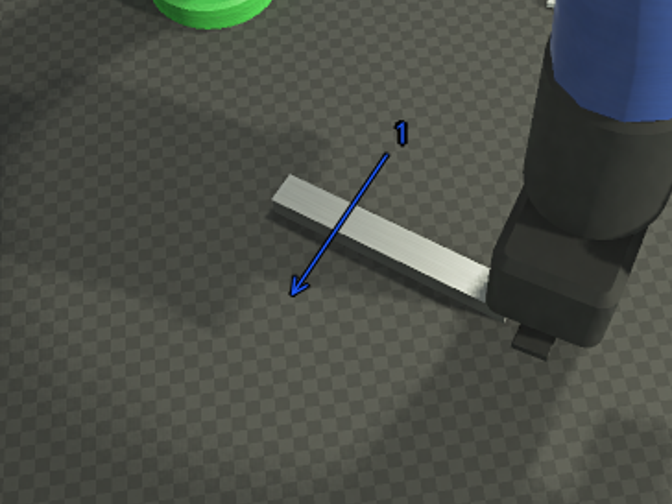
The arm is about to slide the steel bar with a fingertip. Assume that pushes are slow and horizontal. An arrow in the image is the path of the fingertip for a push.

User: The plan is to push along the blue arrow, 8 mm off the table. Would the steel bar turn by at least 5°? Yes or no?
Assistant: Yes
